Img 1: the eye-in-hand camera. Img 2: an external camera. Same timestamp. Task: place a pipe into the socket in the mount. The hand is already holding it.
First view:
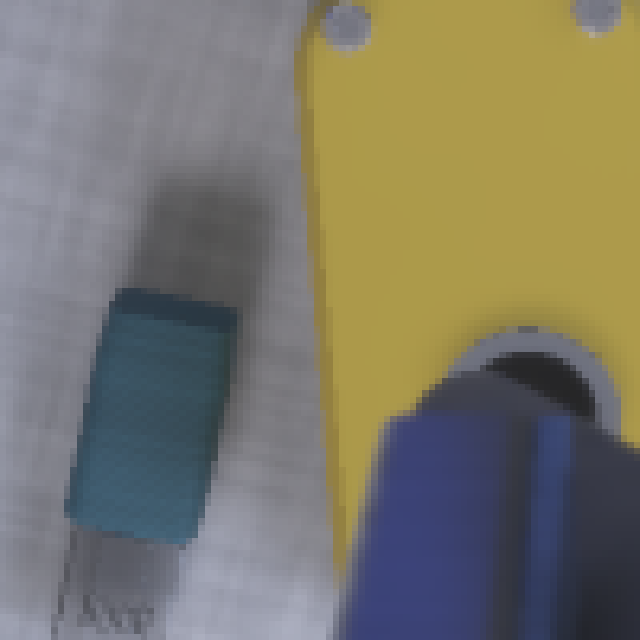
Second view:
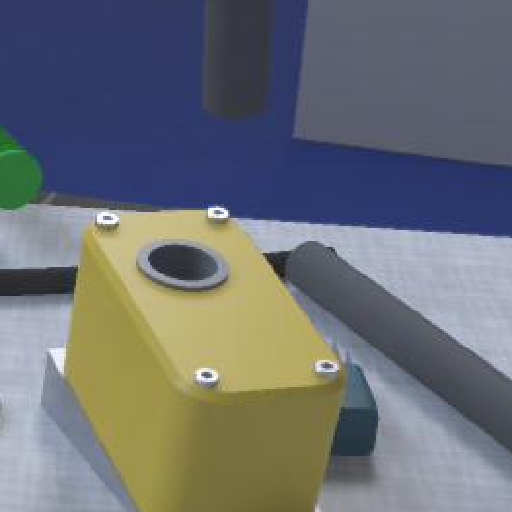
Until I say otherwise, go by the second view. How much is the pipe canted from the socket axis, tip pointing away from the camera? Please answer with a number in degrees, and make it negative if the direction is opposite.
3

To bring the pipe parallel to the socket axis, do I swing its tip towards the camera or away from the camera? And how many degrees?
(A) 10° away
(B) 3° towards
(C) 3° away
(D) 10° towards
B

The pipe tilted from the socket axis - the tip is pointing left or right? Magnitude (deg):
7° right

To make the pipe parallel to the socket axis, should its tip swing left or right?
Left

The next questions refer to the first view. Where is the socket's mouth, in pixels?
(527, 422)

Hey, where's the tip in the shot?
(477, 444)

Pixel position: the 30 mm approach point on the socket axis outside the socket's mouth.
(525, 457)

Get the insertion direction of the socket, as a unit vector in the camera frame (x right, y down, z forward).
[-0.11, -0.01, 0.99]

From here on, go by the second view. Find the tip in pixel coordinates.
(235, 103)

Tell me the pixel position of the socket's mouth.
(183, 262)

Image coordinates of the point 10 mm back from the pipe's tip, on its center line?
(237, 53)

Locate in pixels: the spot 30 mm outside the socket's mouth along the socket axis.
(208, 122)

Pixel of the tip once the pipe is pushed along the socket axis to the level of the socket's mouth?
(204, 266)

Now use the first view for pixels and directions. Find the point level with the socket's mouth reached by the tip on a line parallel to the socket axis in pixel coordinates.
(486, 406)

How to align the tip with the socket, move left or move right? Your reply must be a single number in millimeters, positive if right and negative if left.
4.0

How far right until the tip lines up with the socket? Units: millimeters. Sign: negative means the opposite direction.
4.0
